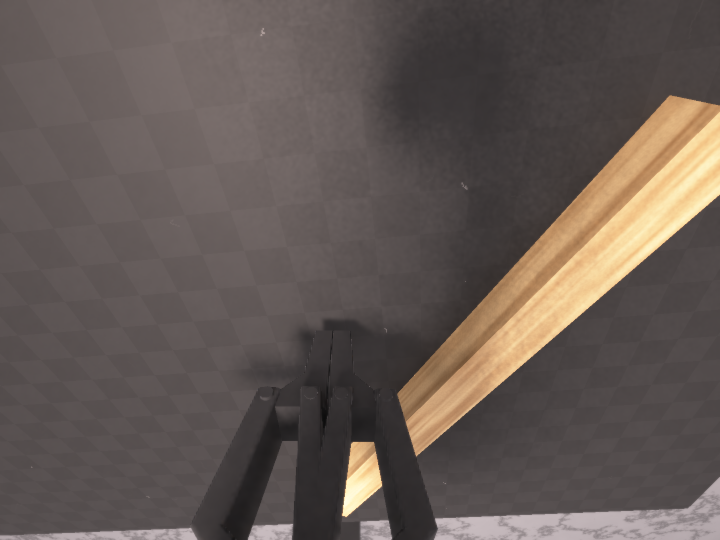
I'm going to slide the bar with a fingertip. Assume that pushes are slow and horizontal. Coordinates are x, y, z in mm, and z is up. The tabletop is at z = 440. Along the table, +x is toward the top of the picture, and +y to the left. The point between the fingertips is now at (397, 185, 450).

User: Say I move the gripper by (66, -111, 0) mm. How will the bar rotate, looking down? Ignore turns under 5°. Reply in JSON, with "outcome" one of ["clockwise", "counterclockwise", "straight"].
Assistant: {"outcome": "clockwise"}

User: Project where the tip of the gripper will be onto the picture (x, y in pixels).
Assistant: (662, 209)

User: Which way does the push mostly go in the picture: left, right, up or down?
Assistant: right

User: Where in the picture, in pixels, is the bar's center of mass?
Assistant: (446, 386)
